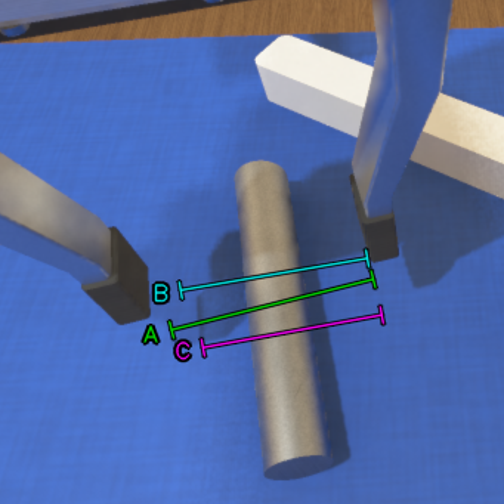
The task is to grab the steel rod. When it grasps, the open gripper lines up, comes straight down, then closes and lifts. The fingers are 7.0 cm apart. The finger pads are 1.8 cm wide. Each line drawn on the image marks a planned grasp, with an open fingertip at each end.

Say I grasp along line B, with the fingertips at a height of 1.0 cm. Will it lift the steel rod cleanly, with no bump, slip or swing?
Yes
